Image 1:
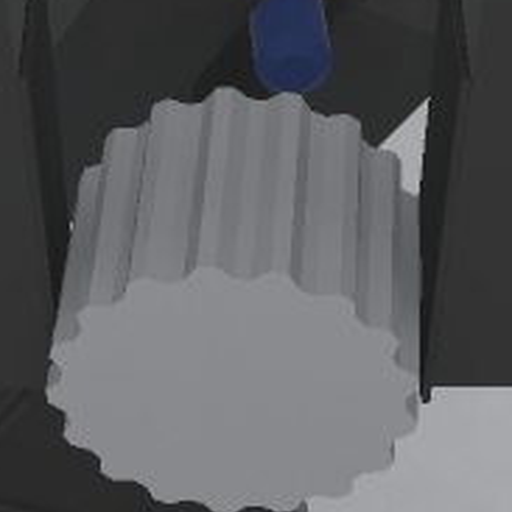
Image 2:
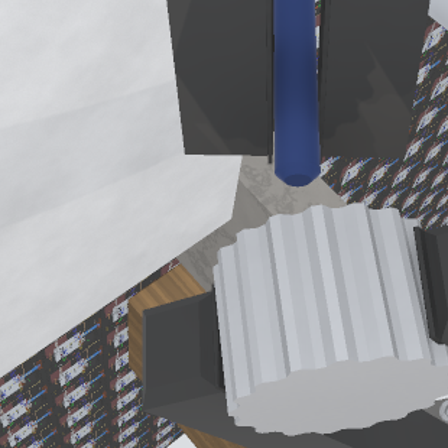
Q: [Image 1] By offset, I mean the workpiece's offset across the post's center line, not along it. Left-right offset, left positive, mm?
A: 4.8 mm
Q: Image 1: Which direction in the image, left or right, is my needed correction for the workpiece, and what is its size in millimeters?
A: Right, 4.8 mm
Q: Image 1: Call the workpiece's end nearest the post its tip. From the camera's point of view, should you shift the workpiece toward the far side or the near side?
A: The near side
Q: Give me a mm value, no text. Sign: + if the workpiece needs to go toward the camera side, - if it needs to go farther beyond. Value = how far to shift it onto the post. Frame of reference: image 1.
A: 2.9
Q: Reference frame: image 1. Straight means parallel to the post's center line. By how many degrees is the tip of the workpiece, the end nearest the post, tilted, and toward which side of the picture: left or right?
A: 8° to the right
